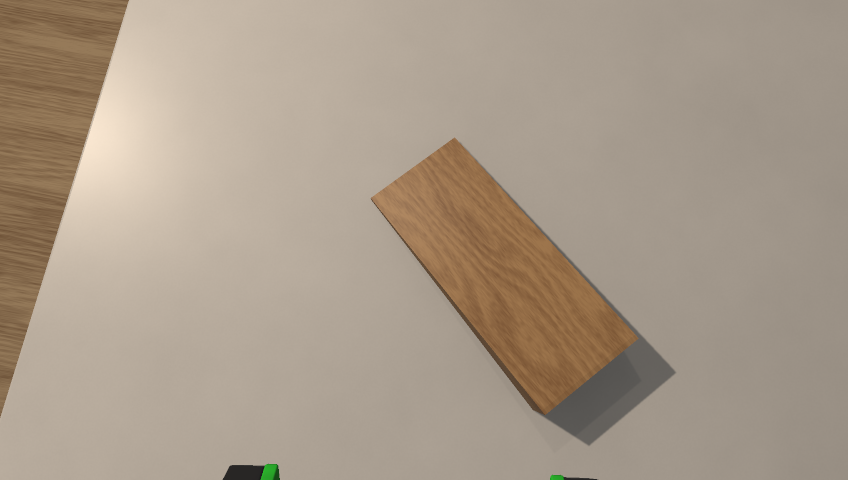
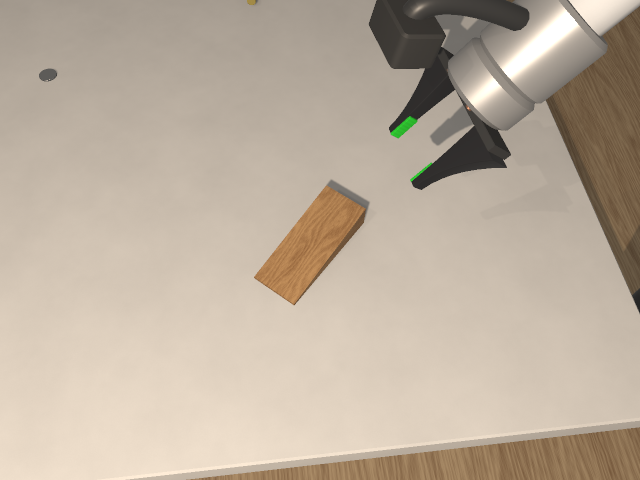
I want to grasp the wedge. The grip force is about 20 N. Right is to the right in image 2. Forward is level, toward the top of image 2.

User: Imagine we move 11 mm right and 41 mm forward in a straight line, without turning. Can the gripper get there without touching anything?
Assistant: Yes.
